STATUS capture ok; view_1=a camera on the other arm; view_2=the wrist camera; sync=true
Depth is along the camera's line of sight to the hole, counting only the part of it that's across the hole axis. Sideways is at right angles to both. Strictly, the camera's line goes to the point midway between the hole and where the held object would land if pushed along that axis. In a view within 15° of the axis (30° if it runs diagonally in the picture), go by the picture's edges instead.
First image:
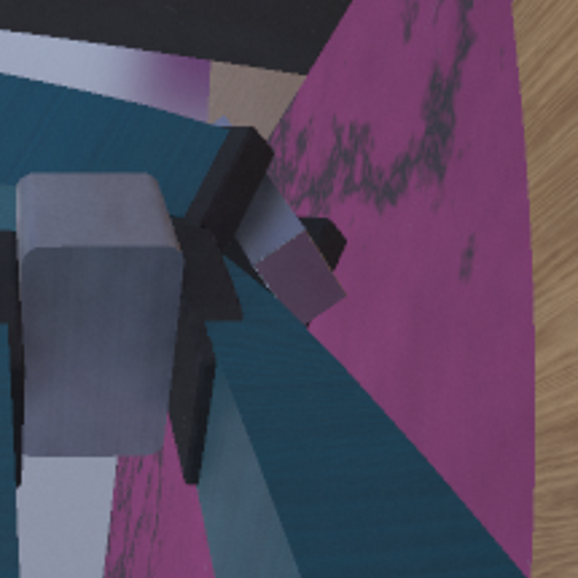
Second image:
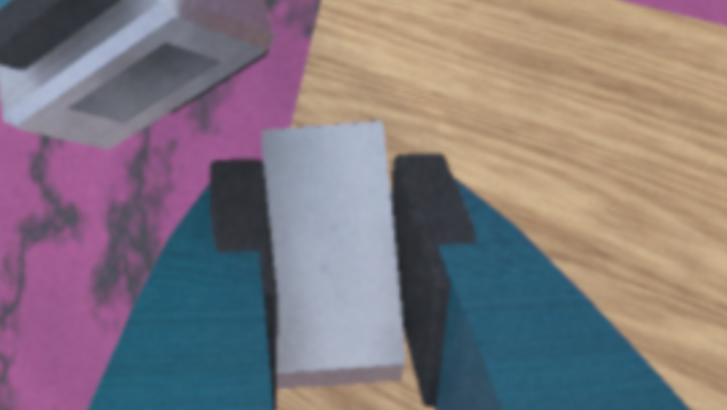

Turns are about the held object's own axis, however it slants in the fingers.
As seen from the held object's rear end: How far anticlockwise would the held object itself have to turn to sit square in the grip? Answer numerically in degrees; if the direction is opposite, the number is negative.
-6
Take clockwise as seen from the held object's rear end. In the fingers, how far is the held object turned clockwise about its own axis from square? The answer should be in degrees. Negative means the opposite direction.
-6
